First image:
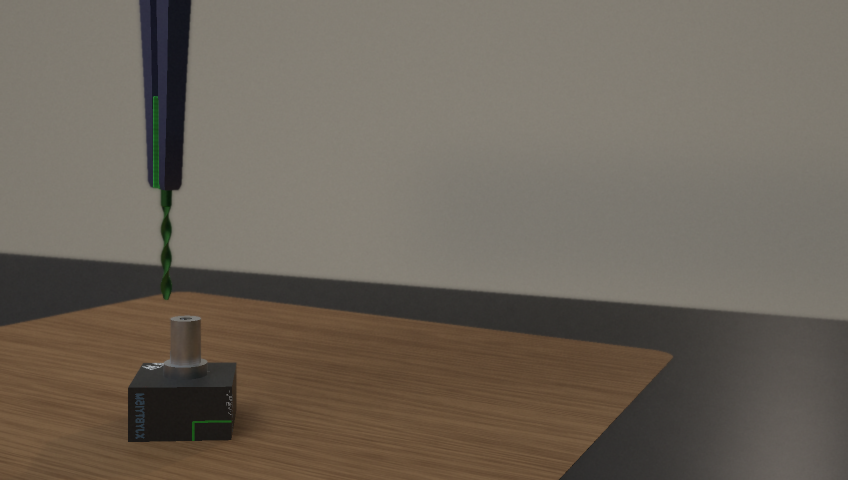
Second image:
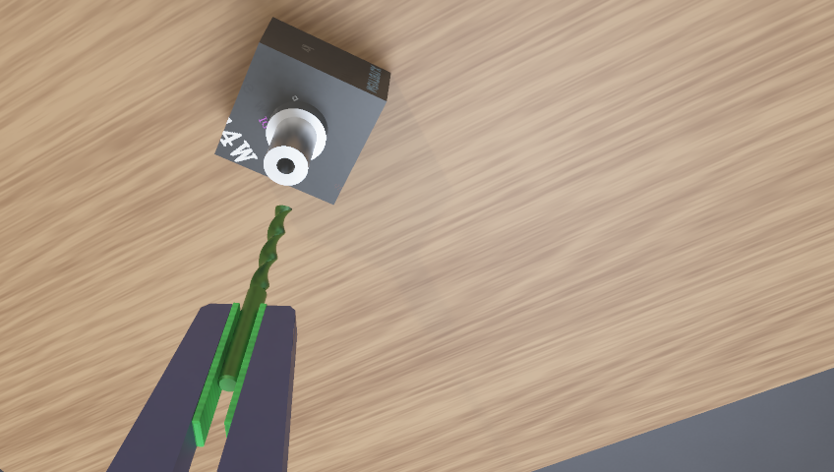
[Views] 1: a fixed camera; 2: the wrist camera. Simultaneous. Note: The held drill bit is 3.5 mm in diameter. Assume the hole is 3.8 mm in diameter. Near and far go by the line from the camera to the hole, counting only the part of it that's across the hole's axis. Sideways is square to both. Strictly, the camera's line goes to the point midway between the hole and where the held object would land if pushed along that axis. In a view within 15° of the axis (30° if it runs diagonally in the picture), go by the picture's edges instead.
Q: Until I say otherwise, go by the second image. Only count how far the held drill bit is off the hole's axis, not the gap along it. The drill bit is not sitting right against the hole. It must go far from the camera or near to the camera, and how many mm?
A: Near to the camera, by 5.8 mm.
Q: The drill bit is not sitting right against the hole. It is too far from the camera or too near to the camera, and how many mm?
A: Too far from the camera, by 5.8 mm.
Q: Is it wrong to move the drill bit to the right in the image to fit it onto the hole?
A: Yes
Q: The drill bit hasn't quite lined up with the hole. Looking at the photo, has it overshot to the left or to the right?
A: It has overshot to the right.
